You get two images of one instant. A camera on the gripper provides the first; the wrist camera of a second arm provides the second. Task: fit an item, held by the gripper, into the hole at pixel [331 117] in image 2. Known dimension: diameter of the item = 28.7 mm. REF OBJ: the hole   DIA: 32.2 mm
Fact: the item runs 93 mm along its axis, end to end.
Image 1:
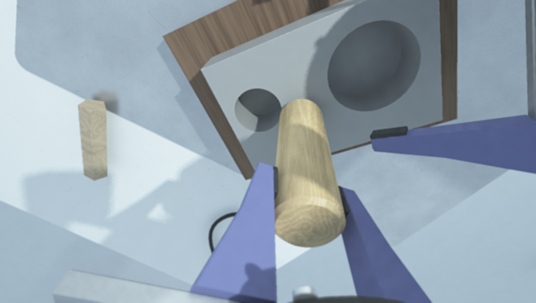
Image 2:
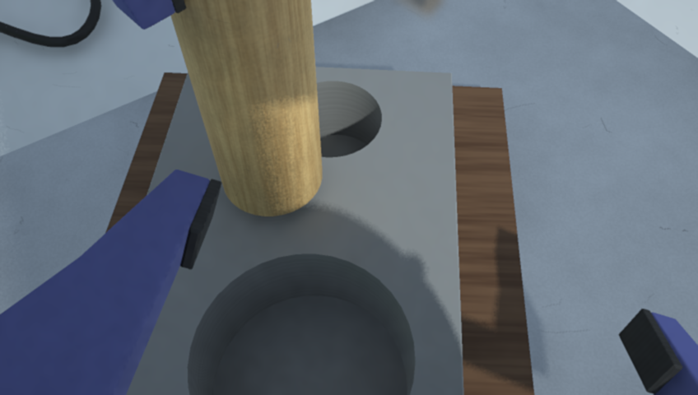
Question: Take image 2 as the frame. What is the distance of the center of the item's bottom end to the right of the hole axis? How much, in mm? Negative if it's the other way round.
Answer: -19.9

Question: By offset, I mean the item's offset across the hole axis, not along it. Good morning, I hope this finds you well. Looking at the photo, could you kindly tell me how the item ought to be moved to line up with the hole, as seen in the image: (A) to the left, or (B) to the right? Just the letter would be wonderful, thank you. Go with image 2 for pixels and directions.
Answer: B

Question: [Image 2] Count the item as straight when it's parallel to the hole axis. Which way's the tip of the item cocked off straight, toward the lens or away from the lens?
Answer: Toward

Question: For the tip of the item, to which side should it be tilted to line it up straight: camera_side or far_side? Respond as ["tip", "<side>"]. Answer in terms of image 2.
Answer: ["tip", "far_side"]

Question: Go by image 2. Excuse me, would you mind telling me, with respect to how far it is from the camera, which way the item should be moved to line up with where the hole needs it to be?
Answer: Farther from the camera

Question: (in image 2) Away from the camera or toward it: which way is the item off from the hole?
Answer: toward
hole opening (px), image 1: [258, 111]
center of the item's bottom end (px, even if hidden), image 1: [300, 117]
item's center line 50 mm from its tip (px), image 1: [303, 160]
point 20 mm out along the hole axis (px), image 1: [255, 124]
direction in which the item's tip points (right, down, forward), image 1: [0.08, -0.56, 0.83]
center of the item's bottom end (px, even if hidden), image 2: [273, 179]
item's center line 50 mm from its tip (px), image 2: [248, 40]
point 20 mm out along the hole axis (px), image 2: [328, 70]
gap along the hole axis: 0.7 mm
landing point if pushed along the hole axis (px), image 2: [273, 180]
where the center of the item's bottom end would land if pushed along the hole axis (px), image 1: [300, 117]
